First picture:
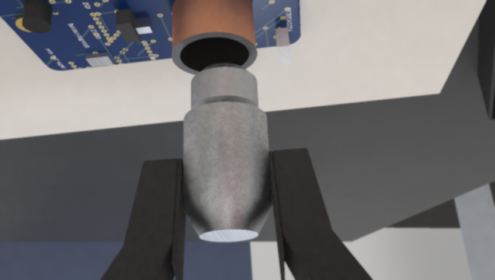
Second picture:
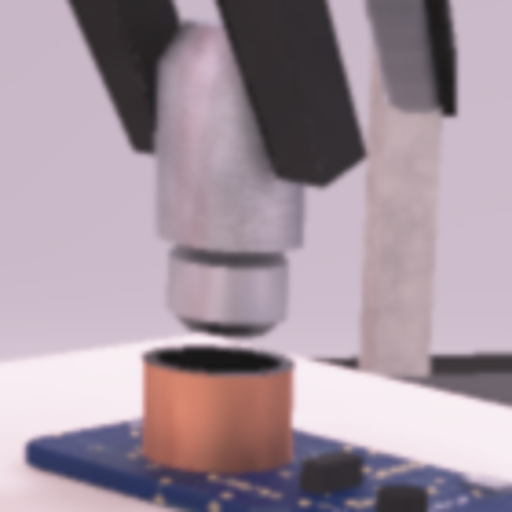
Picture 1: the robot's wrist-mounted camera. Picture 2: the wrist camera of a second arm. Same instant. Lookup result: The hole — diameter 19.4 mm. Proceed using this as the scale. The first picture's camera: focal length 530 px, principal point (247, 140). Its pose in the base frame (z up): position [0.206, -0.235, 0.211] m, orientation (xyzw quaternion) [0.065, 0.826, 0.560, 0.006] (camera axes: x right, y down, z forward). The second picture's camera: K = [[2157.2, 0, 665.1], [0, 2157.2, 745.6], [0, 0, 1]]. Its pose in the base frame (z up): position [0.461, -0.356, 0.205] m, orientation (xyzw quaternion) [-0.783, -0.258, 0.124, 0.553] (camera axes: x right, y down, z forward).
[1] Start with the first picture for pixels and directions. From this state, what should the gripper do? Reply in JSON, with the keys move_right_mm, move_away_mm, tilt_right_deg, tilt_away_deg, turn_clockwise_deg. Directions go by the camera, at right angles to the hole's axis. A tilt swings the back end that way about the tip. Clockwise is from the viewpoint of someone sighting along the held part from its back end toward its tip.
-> {"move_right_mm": -2.3, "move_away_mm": -3.3, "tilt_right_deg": 1, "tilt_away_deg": 0, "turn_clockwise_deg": 0}
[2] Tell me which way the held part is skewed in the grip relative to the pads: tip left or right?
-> Right
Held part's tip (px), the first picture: (223, 74)
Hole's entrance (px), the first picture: (214, 56)
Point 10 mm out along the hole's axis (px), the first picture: (216, 87)
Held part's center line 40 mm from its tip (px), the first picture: (228, 213)
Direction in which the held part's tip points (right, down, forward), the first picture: [-0.04, -0.93, 0.37]
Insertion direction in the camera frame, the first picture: [-0.06, -0.93, 0.37]
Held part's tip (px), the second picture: (226, 328)
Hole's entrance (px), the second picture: (218, 360)
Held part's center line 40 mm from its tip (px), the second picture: (234, 64)
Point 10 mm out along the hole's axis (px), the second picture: (220, 296)
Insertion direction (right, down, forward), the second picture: [-0.09, 0.93, 0.36]
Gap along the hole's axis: 4.2 mm
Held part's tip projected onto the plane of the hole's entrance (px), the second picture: (226, 355)
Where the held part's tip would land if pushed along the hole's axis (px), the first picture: (223, 61)
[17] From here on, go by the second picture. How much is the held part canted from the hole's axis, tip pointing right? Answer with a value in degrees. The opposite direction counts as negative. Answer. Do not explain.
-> -1
